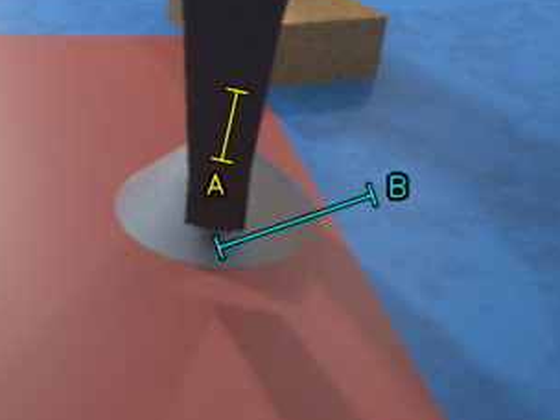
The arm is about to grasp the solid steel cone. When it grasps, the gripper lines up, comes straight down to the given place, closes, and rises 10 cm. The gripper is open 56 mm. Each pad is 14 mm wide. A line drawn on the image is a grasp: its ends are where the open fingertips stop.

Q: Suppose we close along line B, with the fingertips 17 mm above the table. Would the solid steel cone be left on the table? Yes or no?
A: Yes
